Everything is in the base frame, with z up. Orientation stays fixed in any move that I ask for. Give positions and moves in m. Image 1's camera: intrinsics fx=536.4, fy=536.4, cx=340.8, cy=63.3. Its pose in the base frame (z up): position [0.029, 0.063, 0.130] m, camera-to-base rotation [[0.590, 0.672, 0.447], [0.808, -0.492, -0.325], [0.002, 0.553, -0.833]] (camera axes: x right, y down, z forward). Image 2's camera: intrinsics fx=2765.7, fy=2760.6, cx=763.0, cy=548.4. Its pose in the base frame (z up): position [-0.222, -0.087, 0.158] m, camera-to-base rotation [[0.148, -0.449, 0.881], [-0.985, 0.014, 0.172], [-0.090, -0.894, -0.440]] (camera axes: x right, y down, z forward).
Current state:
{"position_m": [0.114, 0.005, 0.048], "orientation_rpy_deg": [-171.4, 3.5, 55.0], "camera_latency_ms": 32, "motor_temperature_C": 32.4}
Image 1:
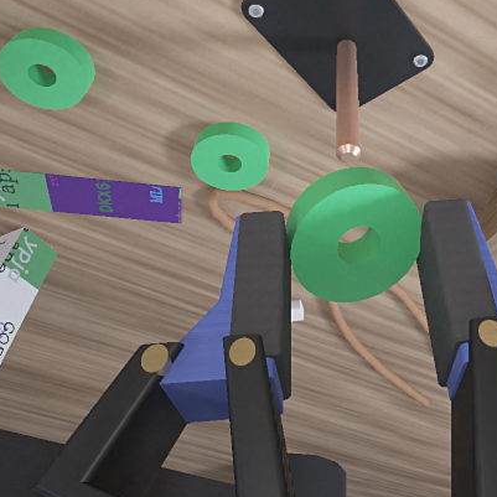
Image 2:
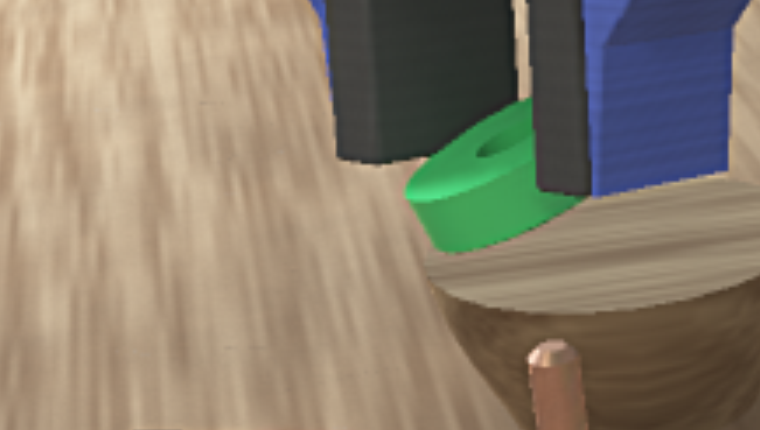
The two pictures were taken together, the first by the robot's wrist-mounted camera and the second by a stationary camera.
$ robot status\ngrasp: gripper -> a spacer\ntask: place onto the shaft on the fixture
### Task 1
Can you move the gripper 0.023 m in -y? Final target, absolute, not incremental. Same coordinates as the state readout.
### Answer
[0.114, -0.018, 0.048]

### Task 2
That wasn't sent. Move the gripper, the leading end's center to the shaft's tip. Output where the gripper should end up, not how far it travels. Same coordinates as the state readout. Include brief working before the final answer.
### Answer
Now at [0.114, 0.005, 0.048]
Move by [-0.001, 0.001, -0.022]
x: 0.114 - 0.001 = 0.113
y: 0.005 + 0.001 = 0.006
z: 0.048 - 0.022 = 0.026
=> [0.113, 0.006, 0.026]
